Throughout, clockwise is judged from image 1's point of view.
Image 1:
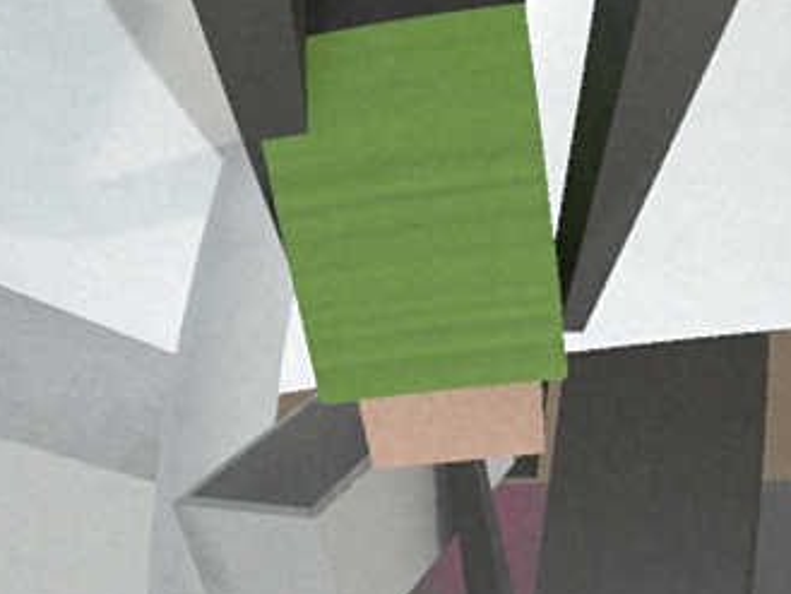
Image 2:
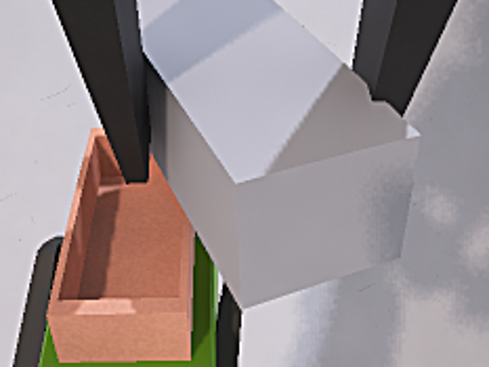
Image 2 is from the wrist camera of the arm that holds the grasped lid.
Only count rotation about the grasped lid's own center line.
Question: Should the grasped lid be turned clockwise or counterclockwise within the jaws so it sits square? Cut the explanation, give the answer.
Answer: Counterclockwise
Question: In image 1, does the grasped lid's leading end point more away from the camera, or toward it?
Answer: Toward
